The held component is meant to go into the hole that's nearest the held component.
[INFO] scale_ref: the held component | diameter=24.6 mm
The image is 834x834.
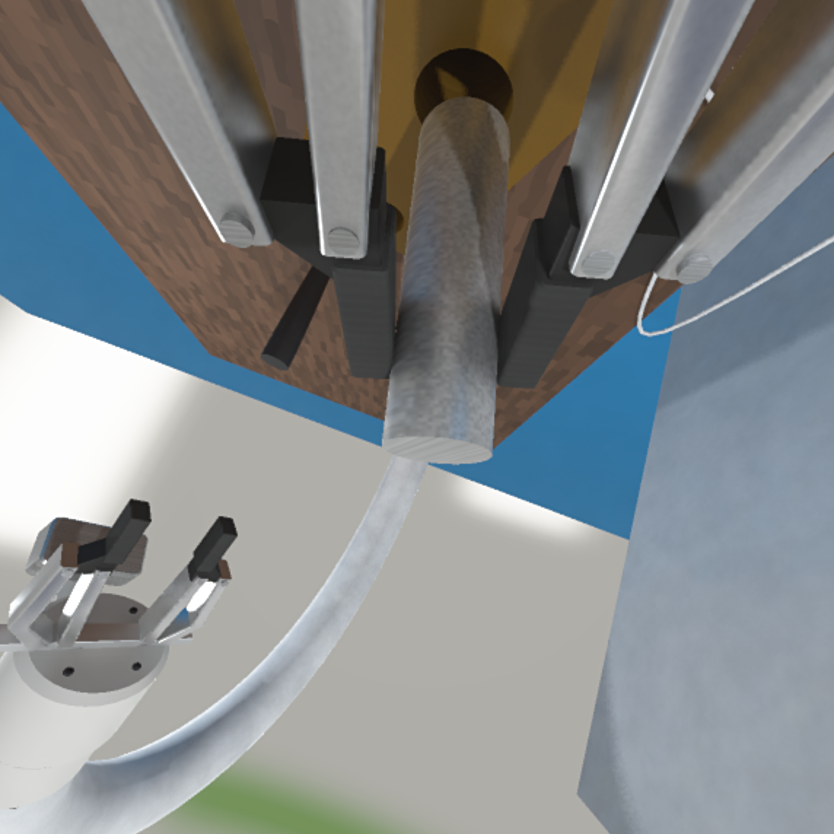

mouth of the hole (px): [463, 103]
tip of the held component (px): [464, 145]
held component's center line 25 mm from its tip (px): [457, 222]
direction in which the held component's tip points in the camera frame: [0.09, -0.97, 0.23]
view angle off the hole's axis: 41 degrees
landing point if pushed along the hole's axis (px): [468, 109]
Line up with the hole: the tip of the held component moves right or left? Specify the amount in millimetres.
1.6 mm left
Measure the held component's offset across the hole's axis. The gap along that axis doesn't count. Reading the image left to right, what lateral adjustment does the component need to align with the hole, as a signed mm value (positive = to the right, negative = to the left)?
-1.6 mm
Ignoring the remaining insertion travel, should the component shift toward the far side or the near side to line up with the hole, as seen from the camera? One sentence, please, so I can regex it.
It should shift toward the near side.
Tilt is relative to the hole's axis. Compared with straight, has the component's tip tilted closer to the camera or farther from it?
Farther from the camera.
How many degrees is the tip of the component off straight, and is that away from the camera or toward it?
5°, away from the camera
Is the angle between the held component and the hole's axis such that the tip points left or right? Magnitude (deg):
1 degree left
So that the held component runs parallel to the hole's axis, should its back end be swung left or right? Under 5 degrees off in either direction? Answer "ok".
ok
